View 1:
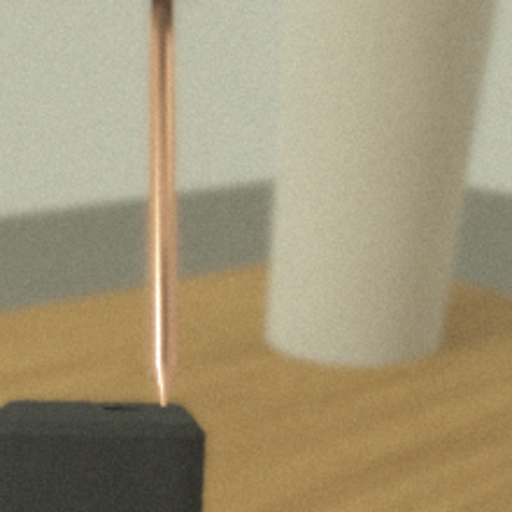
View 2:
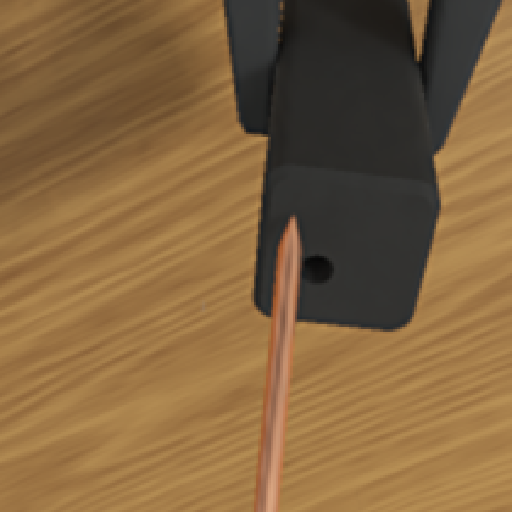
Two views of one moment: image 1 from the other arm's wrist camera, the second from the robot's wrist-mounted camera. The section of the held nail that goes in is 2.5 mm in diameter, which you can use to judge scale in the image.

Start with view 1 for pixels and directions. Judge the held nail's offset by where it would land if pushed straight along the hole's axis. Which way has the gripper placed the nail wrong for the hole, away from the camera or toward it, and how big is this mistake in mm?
Toward the camera, 7 mm.
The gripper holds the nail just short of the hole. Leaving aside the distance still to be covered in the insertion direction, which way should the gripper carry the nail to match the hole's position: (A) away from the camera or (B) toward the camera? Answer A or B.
A
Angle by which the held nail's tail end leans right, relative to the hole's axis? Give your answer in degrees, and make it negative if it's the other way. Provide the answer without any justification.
-1.1
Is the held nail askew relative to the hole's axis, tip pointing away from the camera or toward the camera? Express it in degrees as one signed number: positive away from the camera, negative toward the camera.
-34.7
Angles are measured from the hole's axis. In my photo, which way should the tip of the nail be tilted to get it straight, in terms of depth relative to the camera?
Away from the camera
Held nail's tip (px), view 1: (163, 406)
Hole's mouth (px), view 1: (123, 408)
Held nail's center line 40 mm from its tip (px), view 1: (162, 46)
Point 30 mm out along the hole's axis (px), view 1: (130, 37)
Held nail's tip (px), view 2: (293, 215)
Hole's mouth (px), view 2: (316, 269)
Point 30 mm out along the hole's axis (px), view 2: (311, 462)
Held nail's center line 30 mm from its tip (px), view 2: (266, 501)
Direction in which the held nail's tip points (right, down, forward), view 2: [0.08, -0.98, 0.16]
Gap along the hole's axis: 0.1 cm
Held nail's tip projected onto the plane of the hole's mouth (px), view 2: (293, 211)
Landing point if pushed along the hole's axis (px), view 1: (163, 417)
